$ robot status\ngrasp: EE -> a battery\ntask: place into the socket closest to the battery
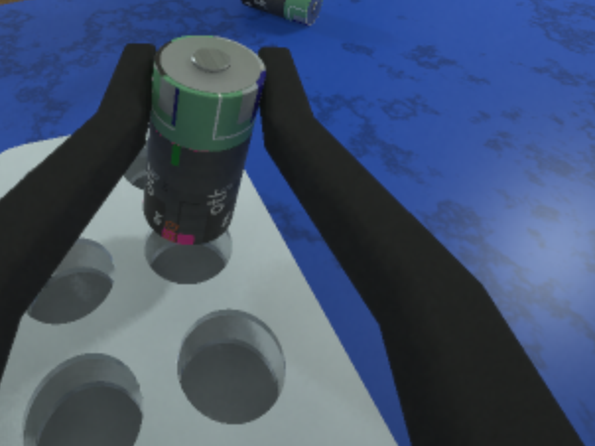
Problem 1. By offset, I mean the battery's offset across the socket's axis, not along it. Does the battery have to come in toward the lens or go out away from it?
in

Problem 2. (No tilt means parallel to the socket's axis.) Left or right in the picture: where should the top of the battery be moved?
Left

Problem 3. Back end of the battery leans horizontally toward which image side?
Right

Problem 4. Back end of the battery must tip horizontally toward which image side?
Left
